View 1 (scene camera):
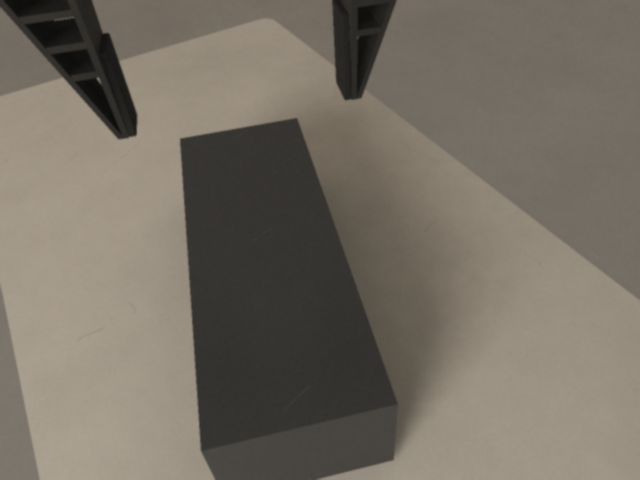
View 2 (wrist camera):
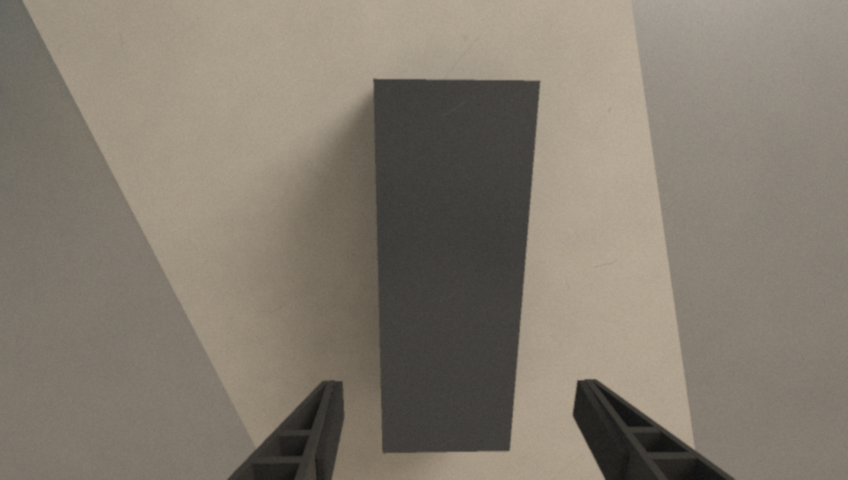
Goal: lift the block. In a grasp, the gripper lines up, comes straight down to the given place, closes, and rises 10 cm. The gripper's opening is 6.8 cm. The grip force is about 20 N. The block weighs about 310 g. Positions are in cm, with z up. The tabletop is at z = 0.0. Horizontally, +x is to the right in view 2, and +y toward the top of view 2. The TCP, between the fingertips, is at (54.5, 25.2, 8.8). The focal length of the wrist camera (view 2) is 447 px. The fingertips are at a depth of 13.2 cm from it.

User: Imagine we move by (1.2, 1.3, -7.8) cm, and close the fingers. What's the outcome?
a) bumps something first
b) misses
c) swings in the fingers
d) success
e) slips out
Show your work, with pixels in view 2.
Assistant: Open fingertips: (393, 263) and (543, 263)
Their height above the table: 1.0 cm
Way in: a finger hits the block at (389, 274).
Answer: a
